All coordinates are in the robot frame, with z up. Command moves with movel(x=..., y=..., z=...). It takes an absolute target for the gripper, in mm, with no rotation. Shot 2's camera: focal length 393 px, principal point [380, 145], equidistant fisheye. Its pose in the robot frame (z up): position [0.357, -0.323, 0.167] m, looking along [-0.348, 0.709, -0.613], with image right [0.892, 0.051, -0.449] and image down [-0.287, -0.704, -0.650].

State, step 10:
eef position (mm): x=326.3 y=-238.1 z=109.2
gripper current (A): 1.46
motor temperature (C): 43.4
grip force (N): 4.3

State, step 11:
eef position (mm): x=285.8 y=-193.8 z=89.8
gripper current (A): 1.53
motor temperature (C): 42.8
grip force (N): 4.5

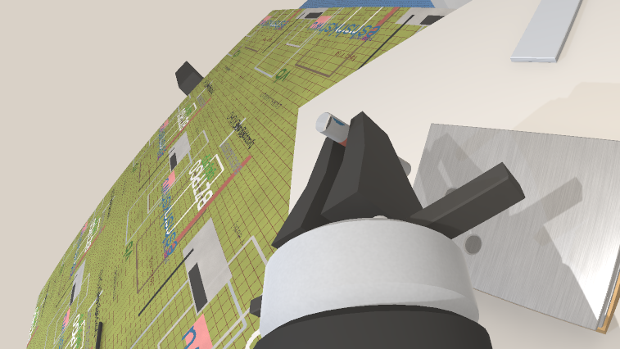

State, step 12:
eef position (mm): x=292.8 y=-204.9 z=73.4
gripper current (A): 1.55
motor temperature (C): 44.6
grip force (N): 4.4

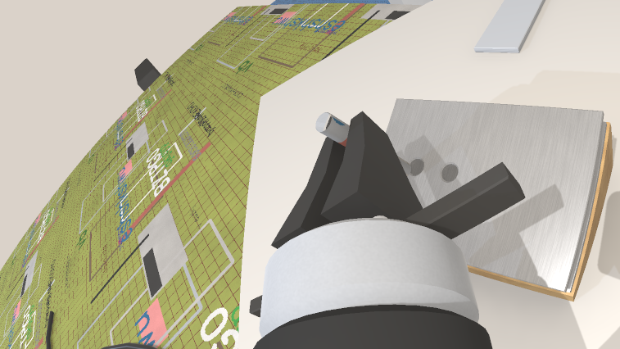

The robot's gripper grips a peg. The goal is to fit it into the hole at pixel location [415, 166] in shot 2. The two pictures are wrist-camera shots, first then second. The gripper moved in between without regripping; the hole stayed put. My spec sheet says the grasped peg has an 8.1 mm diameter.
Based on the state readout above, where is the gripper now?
x=292.8 y=-204.9 z=73.4
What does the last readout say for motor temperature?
44.6 C
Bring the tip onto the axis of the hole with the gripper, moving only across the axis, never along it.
movel(x=295.6, y=-202.1, z=74.9)
